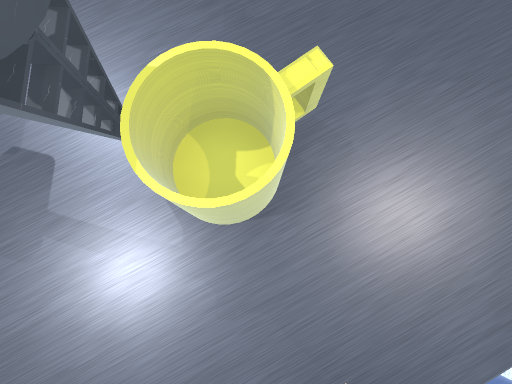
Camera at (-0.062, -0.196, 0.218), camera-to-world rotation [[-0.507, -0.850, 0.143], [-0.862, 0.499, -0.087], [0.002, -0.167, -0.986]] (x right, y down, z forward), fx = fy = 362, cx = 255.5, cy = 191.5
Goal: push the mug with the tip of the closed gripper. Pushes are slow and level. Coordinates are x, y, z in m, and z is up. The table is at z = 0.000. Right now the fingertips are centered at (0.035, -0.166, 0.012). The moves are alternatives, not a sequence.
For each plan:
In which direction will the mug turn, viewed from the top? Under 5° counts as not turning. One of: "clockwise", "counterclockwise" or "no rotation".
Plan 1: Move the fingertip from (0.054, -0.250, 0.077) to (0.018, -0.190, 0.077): counterclockwise
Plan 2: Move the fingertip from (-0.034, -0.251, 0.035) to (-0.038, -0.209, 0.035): clockwise
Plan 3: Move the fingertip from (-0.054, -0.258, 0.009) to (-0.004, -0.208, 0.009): no rotation
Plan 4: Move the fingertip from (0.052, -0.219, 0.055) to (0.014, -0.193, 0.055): counterclockwise
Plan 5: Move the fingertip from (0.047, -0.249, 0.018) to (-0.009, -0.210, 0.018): no rotation
